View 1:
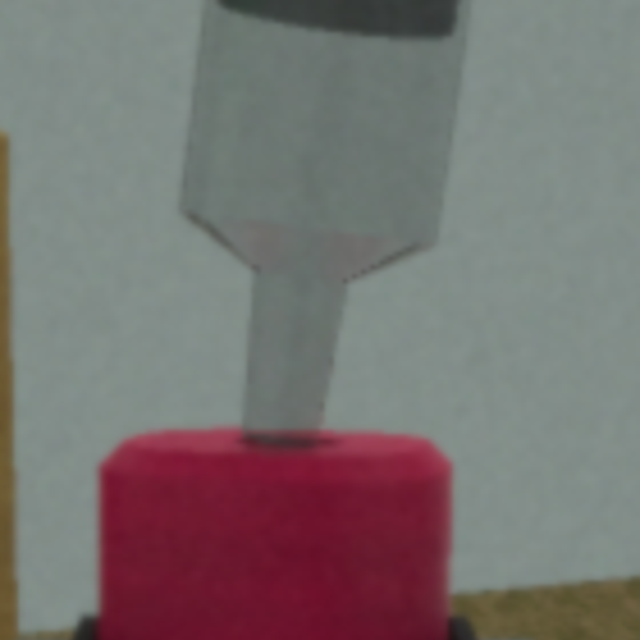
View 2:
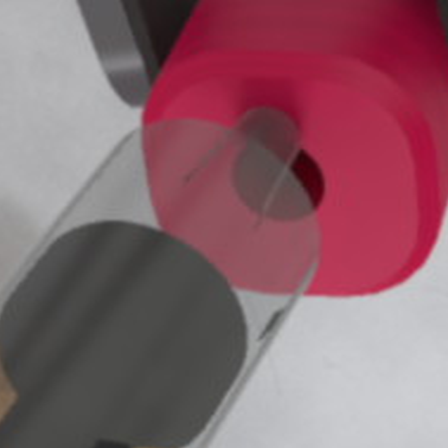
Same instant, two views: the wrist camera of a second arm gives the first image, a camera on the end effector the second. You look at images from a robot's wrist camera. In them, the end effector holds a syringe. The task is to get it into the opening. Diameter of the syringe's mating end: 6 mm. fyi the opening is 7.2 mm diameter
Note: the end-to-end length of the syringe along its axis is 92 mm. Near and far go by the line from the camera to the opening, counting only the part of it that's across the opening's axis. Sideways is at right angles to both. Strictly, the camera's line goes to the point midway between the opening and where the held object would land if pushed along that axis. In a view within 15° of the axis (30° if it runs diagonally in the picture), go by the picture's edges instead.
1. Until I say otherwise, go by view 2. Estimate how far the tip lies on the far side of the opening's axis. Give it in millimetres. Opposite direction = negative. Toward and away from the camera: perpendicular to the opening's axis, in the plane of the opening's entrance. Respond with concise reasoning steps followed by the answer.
View 2: tip at [269, 135], opening at [278, 181]
View 1: tip at [279, 440], opening at [288, 441]
Let g be the gap along the axis, d the offset away from view 2's camera, and s the offset to the right in view 2
s ≈ -1.9 mm
In view 2 it looks -2.9 mm out along the axis: 0.53 g + 0.85 d + 0.01 s = -2.9
In view 1 it looks 0.1 mm out along the axis: 1.0 g + 0.07 d + 0.05 s = 0.1
Solving: g = 0.5 mm, d = -3.7 mm
Answer: -3.7
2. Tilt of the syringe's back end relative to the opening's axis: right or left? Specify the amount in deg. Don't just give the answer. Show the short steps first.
Tip at [269, 135]
30 mm back along its center line: [119, 347]
If it were straight, that would be at [173, 352]
The difference has a component of 52.2 px left
At about 15.98 px/mm, that's 52.2 / 15.98 = 3.3 mm
Its back end leans asin(3.3 / 30) = 6° that way, so its tip points right
Answer: Left, 6°
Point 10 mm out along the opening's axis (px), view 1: [290, 288]
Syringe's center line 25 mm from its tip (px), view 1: [332, 38]
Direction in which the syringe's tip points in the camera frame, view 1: [-0.13, 0.98, 0.14]
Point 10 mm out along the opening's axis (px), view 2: [250, 247]
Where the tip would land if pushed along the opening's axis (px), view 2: [270, 132]
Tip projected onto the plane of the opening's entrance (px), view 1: [279, 447]
